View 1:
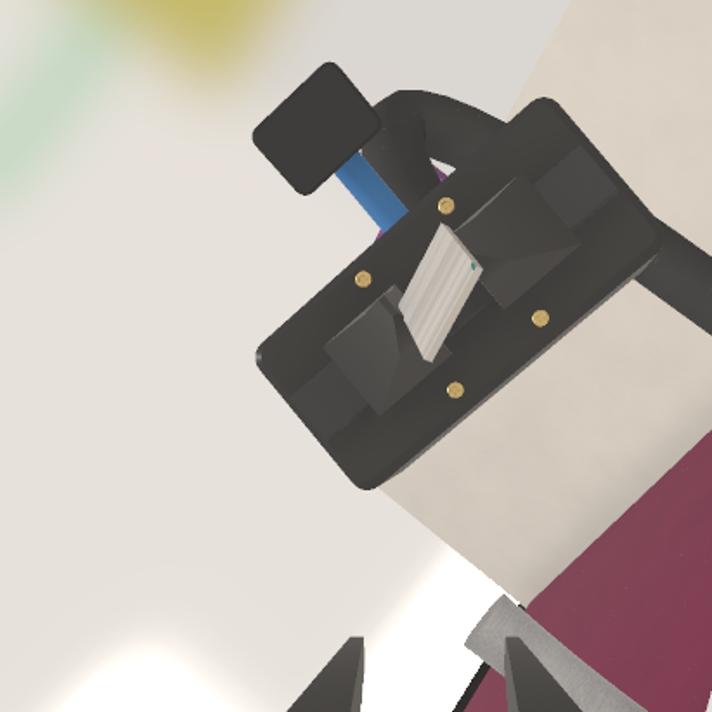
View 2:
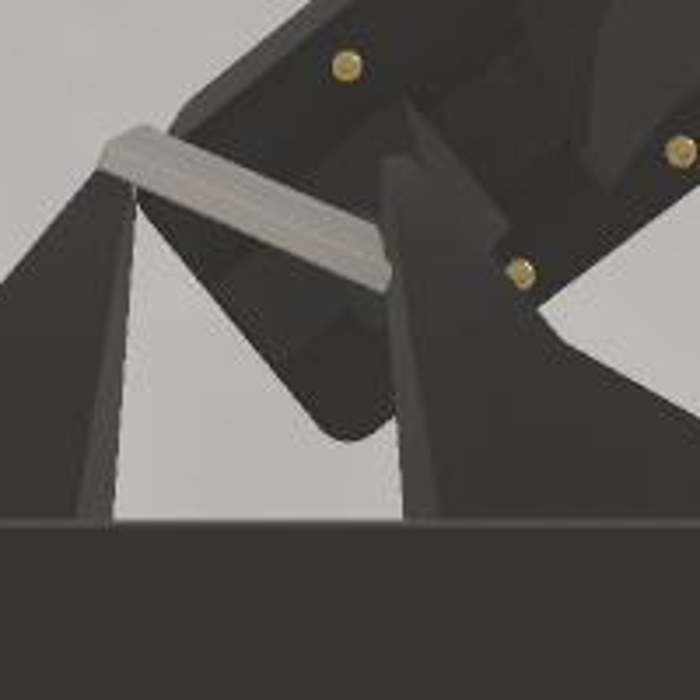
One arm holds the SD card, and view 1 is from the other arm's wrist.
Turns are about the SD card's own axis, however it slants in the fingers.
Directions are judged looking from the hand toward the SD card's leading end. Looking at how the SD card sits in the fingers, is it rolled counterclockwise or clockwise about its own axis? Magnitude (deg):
23° clockwise

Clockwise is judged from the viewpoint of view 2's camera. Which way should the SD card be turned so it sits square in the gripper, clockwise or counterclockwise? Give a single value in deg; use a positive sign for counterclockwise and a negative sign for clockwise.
23
